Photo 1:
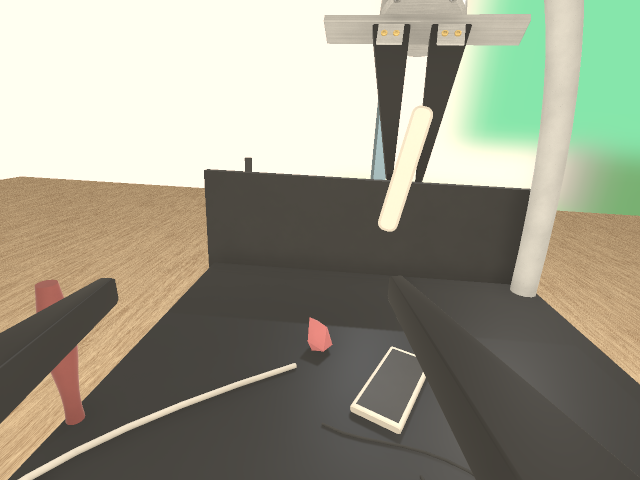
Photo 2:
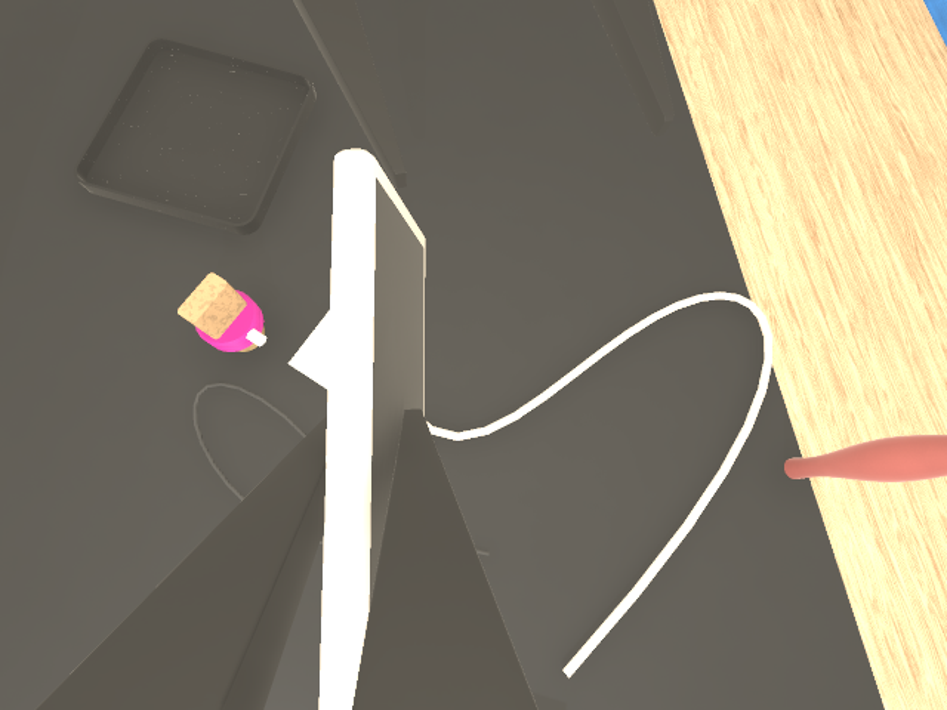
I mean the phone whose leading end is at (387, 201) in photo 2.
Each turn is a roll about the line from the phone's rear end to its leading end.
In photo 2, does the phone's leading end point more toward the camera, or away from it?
away
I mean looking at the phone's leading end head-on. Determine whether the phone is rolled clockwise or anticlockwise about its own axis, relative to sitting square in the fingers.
clockwise
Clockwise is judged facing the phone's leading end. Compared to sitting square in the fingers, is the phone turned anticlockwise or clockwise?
clockwise
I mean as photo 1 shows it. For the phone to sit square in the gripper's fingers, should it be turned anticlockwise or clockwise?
anticlockwise
